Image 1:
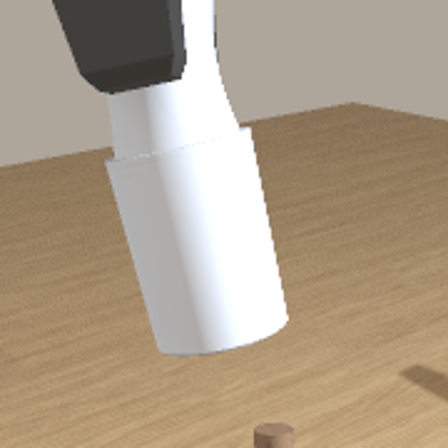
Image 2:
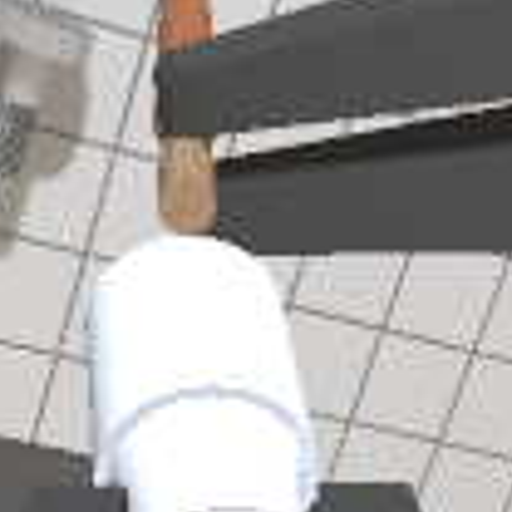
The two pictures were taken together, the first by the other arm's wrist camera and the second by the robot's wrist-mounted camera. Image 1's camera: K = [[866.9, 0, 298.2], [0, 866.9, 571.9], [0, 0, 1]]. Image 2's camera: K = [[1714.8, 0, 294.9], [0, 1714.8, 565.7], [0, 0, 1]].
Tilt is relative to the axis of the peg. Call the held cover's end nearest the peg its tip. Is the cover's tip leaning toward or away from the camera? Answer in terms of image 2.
It's leaning toward the camera.
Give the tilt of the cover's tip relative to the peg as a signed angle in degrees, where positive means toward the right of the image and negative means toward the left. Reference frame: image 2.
-4.3°
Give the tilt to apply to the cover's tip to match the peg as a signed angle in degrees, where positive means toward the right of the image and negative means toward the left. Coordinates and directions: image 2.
+4.3°
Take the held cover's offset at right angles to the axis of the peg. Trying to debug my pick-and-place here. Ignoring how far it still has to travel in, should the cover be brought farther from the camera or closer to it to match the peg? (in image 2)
Closer
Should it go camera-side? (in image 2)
Yes.
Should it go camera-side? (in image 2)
Yes.
